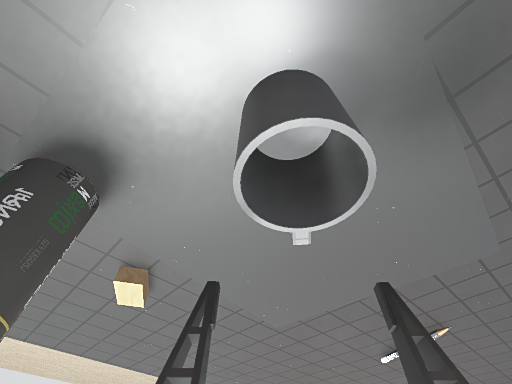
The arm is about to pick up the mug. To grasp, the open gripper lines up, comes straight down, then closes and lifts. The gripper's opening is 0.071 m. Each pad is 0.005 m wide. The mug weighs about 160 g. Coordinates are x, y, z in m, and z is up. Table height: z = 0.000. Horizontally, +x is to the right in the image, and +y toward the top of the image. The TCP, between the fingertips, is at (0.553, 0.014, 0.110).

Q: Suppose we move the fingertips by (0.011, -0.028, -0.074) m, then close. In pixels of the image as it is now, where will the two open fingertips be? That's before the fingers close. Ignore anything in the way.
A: (249, 216) and (344, 216)

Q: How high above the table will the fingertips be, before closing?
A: 0.036 m

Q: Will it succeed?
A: Yes.

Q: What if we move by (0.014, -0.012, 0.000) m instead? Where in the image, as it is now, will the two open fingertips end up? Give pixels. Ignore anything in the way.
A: (249, 297) and (395, 298)

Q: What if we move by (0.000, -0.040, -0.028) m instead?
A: (230, 278) and (341, 279)

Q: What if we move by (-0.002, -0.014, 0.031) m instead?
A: (209, 374) and (386, 376)

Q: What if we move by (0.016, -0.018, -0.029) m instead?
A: (255, 256) and (376, 256)
